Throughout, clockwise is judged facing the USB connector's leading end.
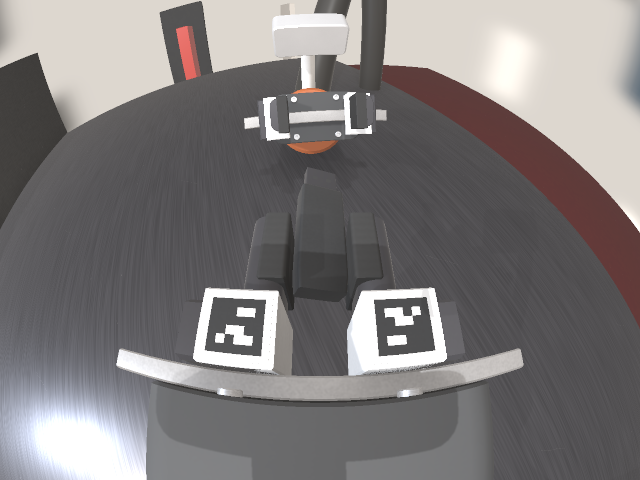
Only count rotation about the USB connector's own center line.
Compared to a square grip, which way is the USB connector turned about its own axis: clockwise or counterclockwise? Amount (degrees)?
counterclockwise, 19°

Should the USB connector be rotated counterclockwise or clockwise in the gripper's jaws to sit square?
clockwise
